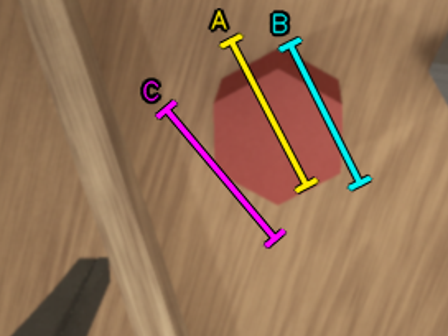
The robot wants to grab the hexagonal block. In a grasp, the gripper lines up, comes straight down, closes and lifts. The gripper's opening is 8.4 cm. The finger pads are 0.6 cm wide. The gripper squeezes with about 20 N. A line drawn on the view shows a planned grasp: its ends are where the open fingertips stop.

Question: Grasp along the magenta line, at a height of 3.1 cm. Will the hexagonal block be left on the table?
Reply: Yes
